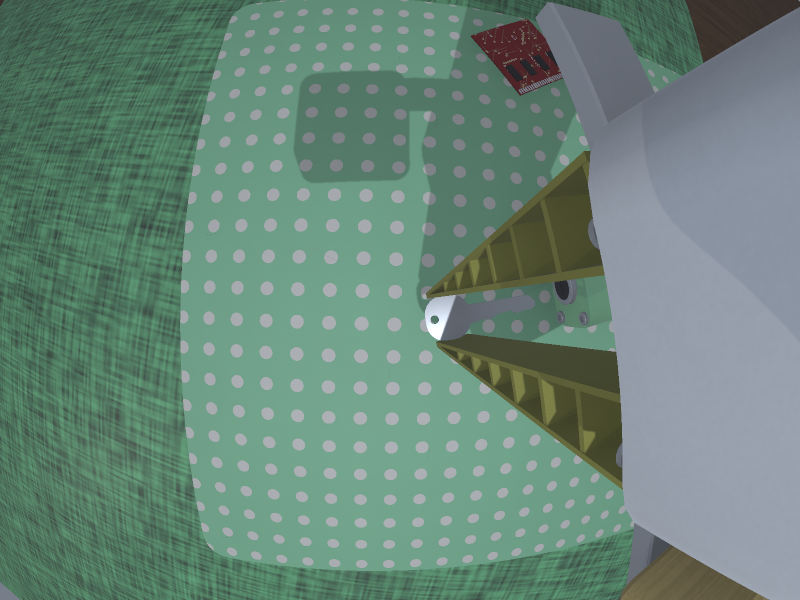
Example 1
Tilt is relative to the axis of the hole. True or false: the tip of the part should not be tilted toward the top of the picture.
False
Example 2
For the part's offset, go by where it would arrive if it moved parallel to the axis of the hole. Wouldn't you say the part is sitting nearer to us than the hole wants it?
Yes
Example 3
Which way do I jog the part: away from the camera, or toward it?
away
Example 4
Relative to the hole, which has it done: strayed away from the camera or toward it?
toward
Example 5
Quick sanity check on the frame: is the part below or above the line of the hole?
Below
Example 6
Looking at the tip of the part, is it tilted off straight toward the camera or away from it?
Toward
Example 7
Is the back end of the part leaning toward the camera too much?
No
